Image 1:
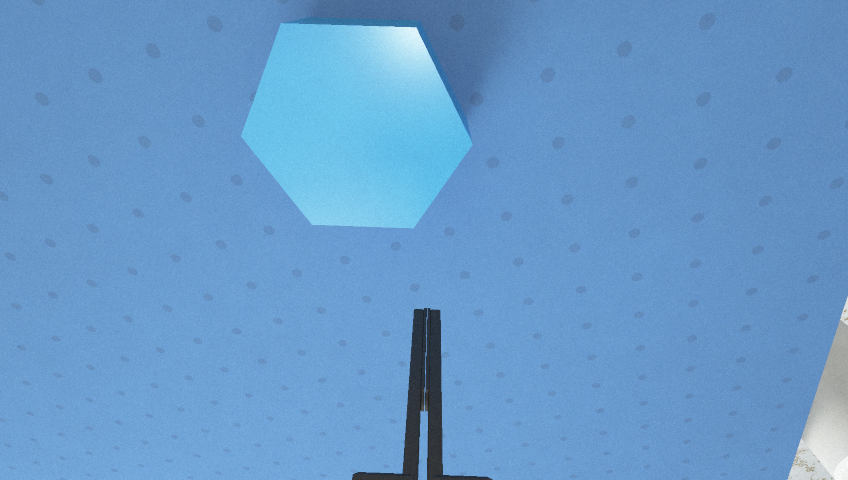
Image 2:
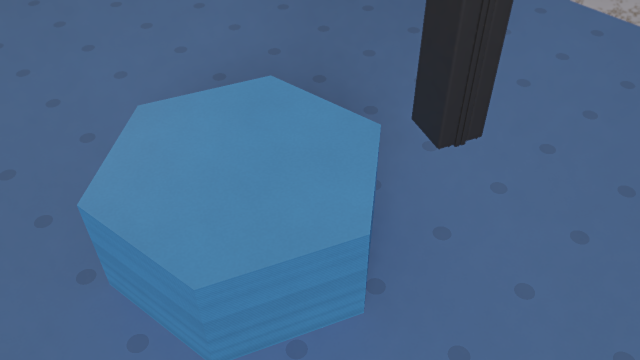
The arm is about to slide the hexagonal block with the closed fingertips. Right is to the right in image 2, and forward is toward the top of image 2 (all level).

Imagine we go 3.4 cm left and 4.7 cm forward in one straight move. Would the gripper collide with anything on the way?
No.
